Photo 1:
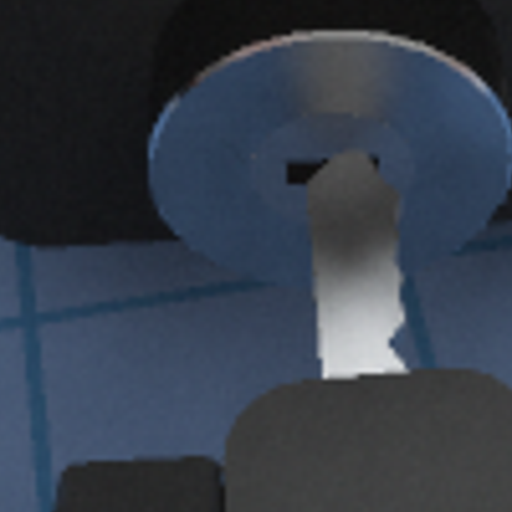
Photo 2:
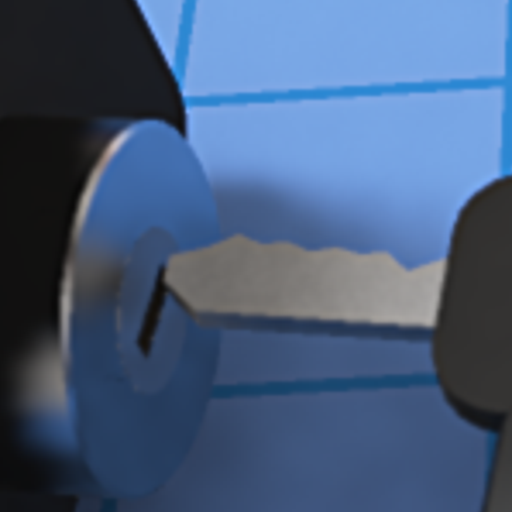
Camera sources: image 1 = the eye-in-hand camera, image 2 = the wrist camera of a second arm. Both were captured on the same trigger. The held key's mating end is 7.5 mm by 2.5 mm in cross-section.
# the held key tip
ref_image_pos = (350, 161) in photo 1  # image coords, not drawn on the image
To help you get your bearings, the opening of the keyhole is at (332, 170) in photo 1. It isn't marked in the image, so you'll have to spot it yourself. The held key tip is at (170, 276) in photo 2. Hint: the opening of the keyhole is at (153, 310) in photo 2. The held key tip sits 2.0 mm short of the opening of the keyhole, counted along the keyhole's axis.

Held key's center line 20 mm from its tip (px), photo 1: (372, 364)
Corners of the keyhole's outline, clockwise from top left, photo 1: (285, 161), (379, 156), (379, 179), (286, 184)
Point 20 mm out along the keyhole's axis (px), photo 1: (343, 359)
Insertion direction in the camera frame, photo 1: [-0.08, -0.66, 0.75]
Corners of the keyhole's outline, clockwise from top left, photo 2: (161, 261), (171, 279), (146, 360), (135, 342)
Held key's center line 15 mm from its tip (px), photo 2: (357, 288)
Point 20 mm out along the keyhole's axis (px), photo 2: (395, 324)
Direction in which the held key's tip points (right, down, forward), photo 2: [-1.00, -0.06, 0.03]
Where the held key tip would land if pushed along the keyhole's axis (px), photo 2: (146, 275)
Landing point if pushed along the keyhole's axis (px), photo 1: (349, 144)
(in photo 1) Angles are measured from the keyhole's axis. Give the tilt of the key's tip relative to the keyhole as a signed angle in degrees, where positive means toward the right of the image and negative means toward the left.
-1.8°
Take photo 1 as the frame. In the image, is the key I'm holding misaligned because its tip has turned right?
No
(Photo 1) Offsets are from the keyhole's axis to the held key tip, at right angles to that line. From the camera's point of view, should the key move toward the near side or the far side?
Toward the far side.
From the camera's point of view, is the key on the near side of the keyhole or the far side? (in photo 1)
The near side.
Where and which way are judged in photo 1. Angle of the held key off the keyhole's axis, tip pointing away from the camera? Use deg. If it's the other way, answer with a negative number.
-3.8
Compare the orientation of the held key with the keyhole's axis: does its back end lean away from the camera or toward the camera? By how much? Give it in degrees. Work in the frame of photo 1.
Away, 3.8 degrees
